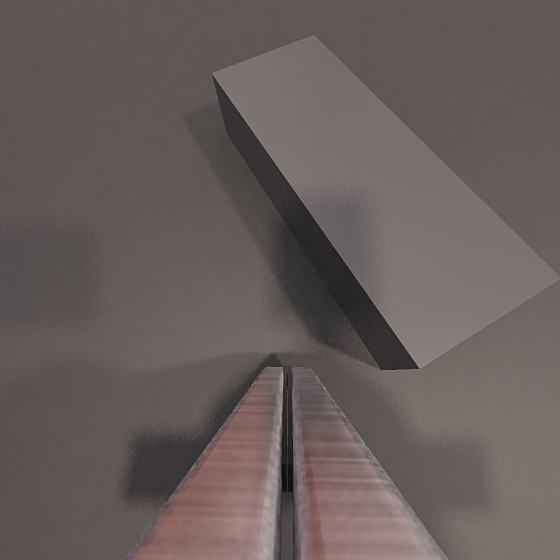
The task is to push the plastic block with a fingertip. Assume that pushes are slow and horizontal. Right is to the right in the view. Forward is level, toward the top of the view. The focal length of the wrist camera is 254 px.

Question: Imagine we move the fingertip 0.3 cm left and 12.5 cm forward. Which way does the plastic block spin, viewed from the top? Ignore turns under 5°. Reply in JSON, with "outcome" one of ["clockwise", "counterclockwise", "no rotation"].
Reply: {"outcome": "clockwise"}
